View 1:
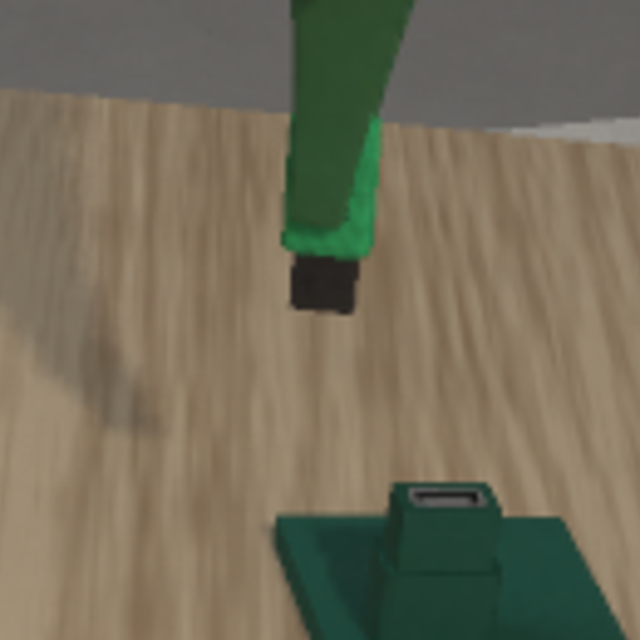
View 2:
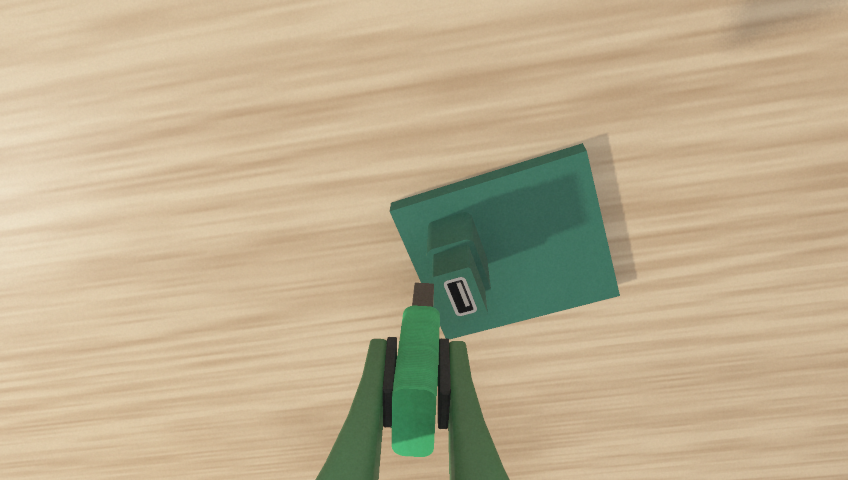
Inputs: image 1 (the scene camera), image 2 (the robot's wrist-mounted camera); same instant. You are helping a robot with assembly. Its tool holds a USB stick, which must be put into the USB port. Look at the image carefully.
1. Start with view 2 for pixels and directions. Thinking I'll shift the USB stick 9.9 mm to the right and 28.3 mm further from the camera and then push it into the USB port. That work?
Not yet. Swing the USB stick's back end 3° further from the camera, pivoting on its tip. Roll it 21° anticlockwise, as seen from its back end. Then make that move, and slide it straight in.
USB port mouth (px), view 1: [447, 497]
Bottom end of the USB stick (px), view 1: [322, 307]
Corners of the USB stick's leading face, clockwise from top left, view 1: [292, 298], [356, 306], [352, 316], [288, 308]
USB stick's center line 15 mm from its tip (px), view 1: [327, 232]
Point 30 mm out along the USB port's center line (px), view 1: [469, 357]
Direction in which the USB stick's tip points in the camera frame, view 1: [-0.02, 0.83, 0.56]
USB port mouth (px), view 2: [460, 296]
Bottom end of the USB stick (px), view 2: [423, 304]
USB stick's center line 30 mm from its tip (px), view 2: [415, 396]
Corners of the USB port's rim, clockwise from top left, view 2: [446, 283], [462, 279], [474, 309], [459, 313]
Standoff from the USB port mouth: 40.0 mm
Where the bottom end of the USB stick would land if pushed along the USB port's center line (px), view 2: [426, 219]
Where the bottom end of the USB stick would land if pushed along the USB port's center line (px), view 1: [297, 497]
